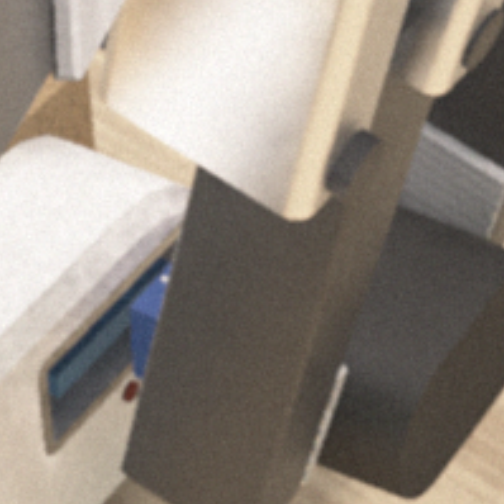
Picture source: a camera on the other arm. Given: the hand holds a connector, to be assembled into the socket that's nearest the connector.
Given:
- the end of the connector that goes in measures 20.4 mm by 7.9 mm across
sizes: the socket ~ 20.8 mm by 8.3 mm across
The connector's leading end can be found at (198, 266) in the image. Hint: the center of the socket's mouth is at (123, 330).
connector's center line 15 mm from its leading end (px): (354, 329)
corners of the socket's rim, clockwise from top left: (190, 222), (195, 293), (53, 444), (45, 371)
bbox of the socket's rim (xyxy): [45, 222, 195, 444]
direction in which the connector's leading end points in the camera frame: [-0.90, -0.30, 0.33]
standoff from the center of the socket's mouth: 5 mm
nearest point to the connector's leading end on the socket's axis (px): (177, 352)
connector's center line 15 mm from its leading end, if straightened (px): (351, 327)
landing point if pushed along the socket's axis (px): (144, 245)

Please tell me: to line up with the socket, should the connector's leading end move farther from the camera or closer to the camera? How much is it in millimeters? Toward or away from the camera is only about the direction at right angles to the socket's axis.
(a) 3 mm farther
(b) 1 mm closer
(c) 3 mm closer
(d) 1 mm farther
a

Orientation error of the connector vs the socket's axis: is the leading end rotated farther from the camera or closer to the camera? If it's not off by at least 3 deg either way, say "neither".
neither

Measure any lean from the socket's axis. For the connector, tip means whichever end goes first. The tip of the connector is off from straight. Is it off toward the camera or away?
toward
